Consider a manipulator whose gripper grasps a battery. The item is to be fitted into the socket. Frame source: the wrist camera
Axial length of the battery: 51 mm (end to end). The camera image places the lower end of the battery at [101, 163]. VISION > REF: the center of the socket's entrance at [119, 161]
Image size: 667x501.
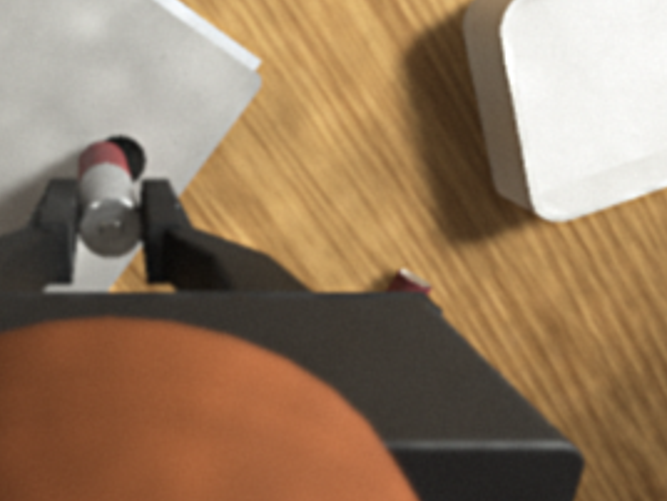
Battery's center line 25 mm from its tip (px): [105, 191]
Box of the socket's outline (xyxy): [92, 135, 146, 186]
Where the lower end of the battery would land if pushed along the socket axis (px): [101, 161]
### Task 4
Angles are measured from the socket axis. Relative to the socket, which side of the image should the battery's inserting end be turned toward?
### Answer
Right
